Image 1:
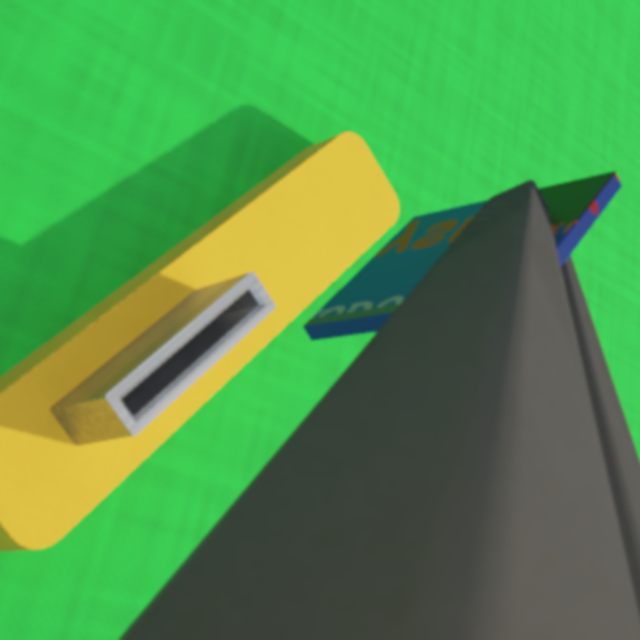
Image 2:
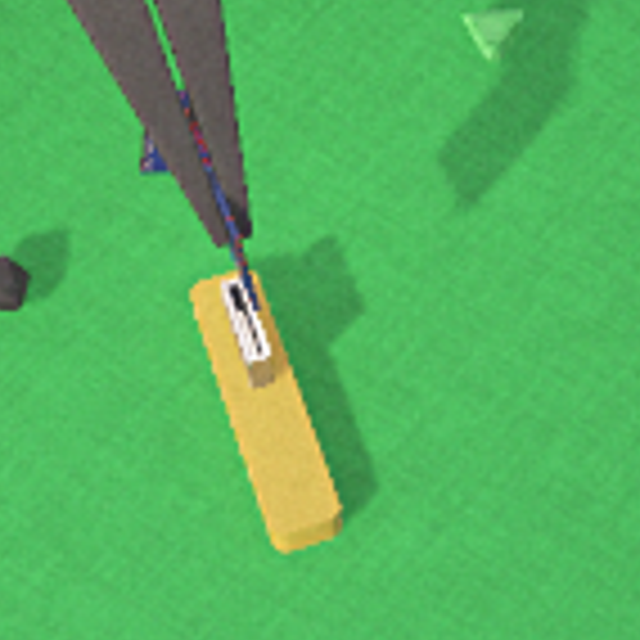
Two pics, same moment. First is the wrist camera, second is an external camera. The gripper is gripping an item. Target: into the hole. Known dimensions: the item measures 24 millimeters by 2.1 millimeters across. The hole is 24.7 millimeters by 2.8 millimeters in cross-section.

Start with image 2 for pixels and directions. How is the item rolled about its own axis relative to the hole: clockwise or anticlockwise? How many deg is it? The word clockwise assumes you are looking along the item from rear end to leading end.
Anticlockwise, 1 deg

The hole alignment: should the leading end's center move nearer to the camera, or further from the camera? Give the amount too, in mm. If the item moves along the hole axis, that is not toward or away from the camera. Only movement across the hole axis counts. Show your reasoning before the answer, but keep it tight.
Image 2: leading end at (244, 278), hole at (245, 318)
Image 1: leading end at (364, 274), hole at (197, 347)
Let g be the gap along the axis, d the offset away from image 2's camera, and s the offset to the right in image 2
s ≈ 1.6 mm
In image 2 it looks 10.6 mm out along the axis: 0.58 g + 0.81 d = 10.6
In image 1 it looks 20.8 mm out along the axis: 0.56 g - 0.79 d - 0.23 s = 20.8
Solving: g = 28.0 mm, d = -7.0 mm
Final answer: Further, 7.0 mm

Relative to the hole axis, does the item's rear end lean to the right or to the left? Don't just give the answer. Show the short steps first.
Leading end at (244, 278)
30 mm back along its center line: (224, 209)
If it were straight, that would be at (232, 208)
The difference has a component of 7.5 px to the left
At about 3.99 px/mm, that's 7.5 / 3.99 = 1.9 mm
Its rear end leans asin(1.9 / 30) = 4° that way, so its leading end points to the right
Final answer: Left

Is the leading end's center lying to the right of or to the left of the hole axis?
Right
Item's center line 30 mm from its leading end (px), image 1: (561, 237)
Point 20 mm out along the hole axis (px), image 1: (292, 323)
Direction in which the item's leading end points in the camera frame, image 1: [-0.79, 0.19, 0.59]
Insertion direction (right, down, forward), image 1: [-0.77, 0.25, 0.59]
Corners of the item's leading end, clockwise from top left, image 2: (227, 246), (235, 244), (261, 311), (253, 313)
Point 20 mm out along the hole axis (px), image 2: (237, 276)
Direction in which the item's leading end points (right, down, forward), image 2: [0.04, 0.60, 0.80]
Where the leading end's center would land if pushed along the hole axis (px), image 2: (254, 338)
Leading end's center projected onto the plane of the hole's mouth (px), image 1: (230, 313)
